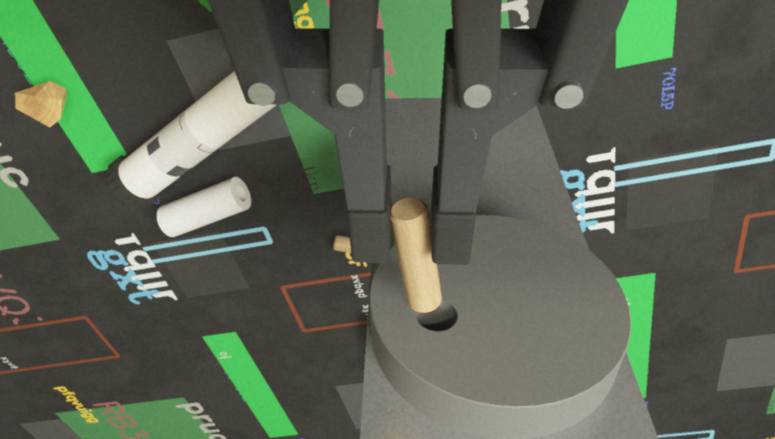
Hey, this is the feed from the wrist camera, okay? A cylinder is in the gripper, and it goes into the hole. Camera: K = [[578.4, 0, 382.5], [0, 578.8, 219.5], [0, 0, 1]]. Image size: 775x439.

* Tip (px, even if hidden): [424, 300]
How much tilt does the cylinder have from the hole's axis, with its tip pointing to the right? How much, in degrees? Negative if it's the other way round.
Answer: 8
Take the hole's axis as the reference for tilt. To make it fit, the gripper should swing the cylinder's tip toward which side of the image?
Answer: Left
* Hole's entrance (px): [436, 315]
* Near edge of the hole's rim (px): [436, 331]
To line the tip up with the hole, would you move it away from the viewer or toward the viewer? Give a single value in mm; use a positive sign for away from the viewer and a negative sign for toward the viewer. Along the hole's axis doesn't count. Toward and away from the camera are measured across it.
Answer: 1.5
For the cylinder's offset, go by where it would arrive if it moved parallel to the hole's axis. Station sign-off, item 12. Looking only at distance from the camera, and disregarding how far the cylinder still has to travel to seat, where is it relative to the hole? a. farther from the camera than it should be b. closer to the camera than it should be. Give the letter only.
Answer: b
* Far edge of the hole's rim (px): [437, 299]
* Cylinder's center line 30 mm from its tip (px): [409, 218]
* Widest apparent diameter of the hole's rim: 42 px
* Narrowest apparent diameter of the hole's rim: 32 px
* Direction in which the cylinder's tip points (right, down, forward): [0.17, 0.72, 0.67]
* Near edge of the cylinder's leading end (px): [424, 311]
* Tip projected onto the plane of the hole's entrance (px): [424, 318]
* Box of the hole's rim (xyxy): [416, 299, 457, 331]
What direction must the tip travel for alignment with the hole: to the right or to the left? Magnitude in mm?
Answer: Right, 3.4 mm
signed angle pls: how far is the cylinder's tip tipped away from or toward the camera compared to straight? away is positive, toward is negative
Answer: +4°
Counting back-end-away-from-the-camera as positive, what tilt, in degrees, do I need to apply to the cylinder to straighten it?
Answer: 4 degrees
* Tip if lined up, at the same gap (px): [437, 297]
